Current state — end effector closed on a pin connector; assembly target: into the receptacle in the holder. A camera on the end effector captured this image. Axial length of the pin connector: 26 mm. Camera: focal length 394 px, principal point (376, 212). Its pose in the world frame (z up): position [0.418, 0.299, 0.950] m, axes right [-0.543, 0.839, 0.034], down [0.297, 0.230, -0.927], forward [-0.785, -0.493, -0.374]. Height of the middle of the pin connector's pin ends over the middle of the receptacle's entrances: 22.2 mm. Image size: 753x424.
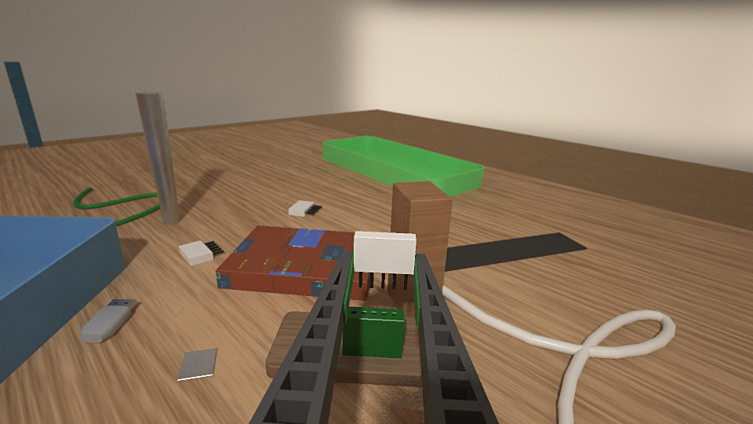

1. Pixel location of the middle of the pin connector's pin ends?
(382, 287)
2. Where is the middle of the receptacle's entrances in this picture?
(374, 313)
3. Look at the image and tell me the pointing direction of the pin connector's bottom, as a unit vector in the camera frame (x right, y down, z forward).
[-0.03, 0.93, 0.37]
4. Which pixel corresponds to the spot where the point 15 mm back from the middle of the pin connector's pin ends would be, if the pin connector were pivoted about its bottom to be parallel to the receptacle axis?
(384, 258)
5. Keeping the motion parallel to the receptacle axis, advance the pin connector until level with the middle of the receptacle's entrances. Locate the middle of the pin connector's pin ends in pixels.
(380, 327)
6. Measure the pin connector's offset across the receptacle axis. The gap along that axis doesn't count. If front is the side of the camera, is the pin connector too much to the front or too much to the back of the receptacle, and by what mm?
Too much to the front, 11.0 mm.
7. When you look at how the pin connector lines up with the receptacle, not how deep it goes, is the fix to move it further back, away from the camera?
Yes
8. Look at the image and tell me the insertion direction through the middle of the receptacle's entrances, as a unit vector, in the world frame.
[0.00, 0.00, -1.00]
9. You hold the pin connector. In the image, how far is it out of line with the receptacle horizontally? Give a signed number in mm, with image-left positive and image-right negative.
-3.7 mm
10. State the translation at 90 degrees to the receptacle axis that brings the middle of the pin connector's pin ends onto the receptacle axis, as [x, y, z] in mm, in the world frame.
[-7.5, -8.8, 0.0]
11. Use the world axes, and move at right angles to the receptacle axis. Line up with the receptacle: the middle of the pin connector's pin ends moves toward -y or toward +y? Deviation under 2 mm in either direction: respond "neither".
-y
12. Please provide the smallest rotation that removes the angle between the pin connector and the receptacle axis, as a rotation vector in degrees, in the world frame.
[0, 0, 0]
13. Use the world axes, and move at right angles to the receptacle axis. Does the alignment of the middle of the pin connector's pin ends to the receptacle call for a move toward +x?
no
